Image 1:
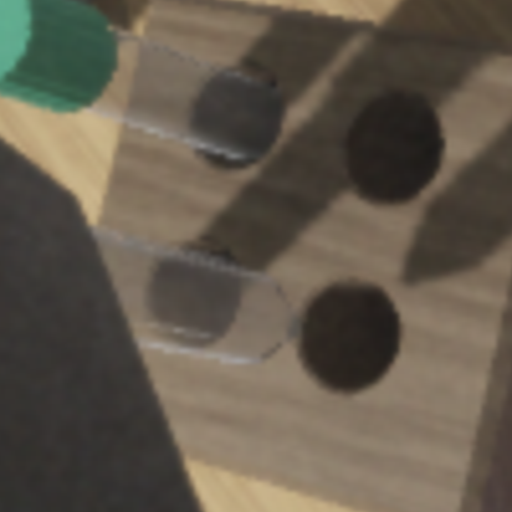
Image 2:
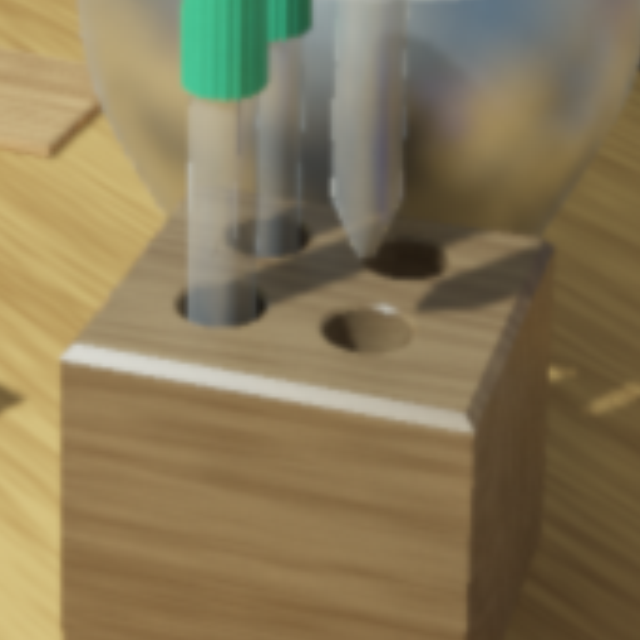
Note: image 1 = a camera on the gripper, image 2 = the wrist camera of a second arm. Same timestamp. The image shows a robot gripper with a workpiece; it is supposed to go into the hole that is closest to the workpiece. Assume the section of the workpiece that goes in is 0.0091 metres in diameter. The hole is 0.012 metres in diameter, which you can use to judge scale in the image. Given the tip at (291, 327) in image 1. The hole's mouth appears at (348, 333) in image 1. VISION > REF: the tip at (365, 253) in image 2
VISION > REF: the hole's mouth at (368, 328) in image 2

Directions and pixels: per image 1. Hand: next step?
It's lined up and straight, so slide it straight in.
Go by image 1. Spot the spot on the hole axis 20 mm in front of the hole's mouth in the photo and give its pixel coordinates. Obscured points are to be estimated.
(250, 311)
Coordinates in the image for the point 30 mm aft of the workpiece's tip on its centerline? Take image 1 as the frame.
(127, 291)
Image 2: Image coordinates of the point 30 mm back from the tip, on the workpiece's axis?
(371, 38)
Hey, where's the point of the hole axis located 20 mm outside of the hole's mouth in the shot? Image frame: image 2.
(371, 188)
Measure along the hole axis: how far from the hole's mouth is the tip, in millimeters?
10.9 mm
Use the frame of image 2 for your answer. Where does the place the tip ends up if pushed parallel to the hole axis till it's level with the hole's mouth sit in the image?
(363, 329)
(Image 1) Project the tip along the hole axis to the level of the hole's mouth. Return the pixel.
(343, 338)
